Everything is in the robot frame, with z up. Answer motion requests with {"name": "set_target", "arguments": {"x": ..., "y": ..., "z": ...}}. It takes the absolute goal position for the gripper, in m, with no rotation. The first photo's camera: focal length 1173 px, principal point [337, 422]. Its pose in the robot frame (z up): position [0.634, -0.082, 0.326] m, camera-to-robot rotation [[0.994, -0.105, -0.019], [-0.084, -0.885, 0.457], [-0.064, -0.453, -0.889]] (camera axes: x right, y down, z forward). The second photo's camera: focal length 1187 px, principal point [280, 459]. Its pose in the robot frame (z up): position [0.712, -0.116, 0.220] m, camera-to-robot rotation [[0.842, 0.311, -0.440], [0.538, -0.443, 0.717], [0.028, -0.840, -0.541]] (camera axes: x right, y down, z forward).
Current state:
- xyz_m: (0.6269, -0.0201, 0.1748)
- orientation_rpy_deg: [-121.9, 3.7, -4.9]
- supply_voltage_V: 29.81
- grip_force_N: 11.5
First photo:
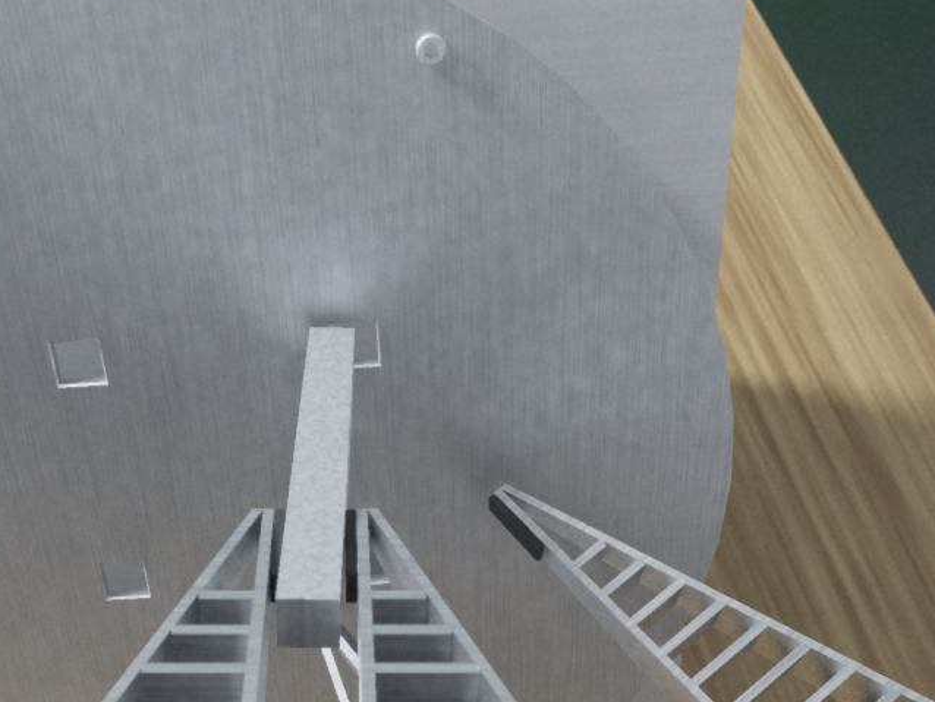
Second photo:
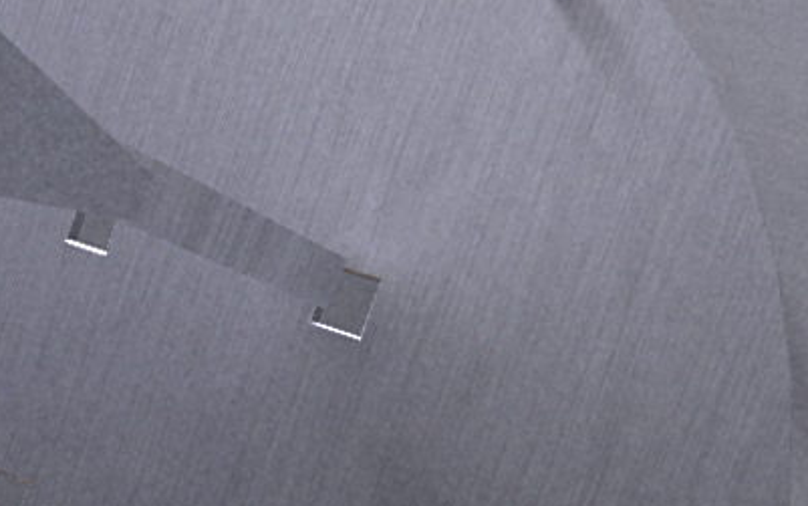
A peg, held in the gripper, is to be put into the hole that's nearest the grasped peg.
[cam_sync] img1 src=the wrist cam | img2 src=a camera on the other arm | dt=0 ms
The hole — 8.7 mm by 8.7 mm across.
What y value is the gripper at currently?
-0.0201

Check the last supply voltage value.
29.81 V

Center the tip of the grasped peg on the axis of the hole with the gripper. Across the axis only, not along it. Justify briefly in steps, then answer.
Now at (0.6269, -0.0201, 0.1748)
Move by (0.0036, -0.0012, -0.0016)
x: 0.6269 + 0.0036 = 0.6305
y: -0.0201 - 0.0012 = -0.0213
z: 0.1748 - 0.0016 = 0.1732
Answer: {"name": "set_target", "arguments": {"x": 0.6305, "y": -0.0213, "z": 0.1732}}
